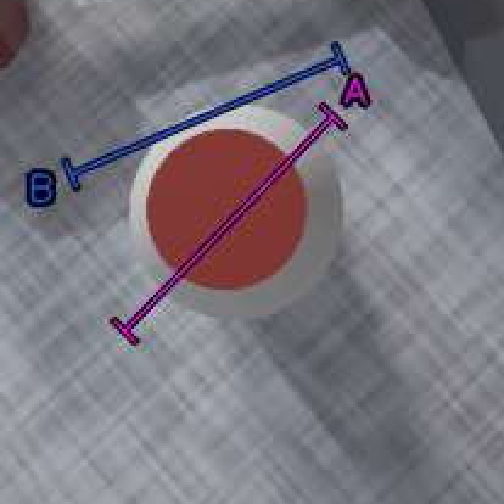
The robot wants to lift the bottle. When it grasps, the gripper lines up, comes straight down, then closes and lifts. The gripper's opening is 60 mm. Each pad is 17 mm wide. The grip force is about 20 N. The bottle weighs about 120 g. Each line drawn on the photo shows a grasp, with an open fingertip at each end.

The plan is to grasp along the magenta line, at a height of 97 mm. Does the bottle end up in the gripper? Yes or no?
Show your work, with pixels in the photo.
Open fingertips: (124, 331) and (332, 116)
Way in: clear.
The fingers overlap it by 21 mm from their tips.
Width at the pads: 29 mm
Once gripped, the pads press on it about 30° from head-on.
Weight: about 120 g
Center of mass: (242, 211), 1 mm horizontally from the middle of where it's gripped
The pads can hold that.
Answer: Yes
